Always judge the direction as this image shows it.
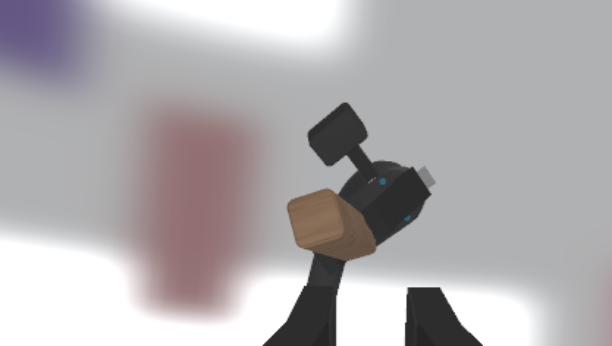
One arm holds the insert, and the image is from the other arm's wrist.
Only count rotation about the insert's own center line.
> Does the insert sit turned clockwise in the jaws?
Yes
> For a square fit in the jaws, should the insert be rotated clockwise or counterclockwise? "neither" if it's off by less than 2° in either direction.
Counterclockwise
